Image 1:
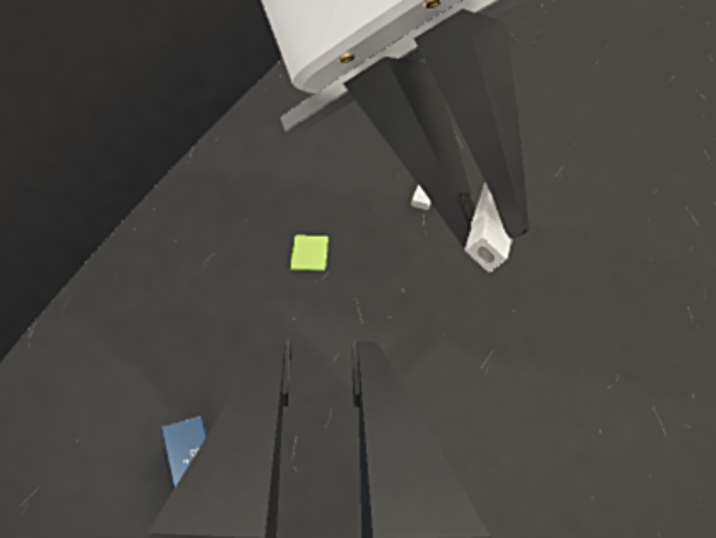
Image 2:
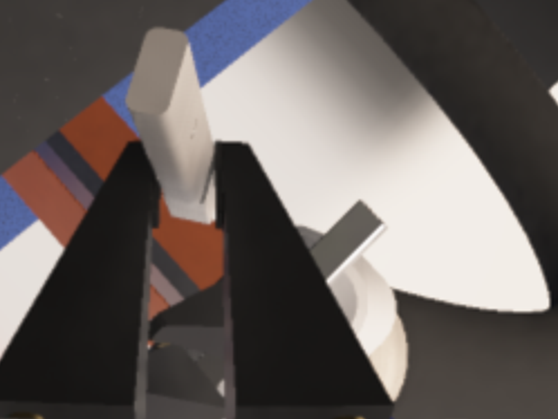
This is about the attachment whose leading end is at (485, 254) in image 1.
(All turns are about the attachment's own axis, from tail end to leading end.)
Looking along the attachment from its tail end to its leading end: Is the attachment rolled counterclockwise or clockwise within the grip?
Clockwise
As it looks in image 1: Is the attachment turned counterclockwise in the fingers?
Yes
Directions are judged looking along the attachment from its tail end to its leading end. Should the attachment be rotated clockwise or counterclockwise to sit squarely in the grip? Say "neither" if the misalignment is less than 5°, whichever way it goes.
Counterclockwise
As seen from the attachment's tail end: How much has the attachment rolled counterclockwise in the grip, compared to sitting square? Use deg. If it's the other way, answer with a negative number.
-14
